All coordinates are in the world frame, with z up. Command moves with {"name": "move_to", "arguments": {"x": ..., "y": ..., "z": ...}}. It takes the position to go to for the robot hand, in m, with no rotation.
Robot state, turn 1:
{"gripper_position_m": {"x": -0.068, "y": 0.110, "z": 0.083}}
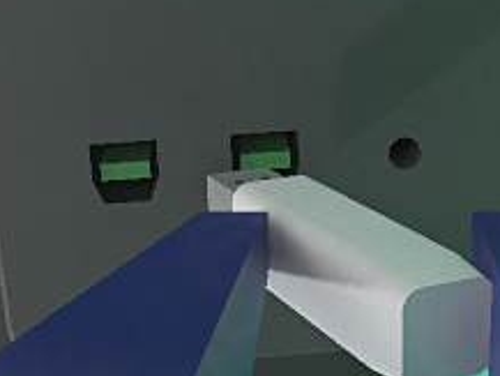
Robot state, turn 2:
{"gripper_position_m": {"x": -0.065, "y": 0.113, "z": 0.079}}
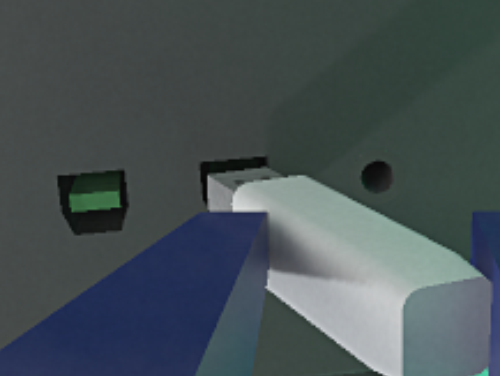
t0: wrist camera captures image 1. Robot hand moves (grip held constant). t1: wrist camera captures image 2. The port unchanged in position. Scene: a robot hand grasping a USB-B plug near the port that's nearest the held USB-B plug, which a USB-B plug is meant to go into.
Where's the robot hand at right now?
{"x": -0.065, "y": 0.113, "z": 0.079}
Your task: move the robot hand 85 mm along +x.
{"name": "move_to", "arguments": {"x": 0.020, "y": 0.113, "z": 0.079}}
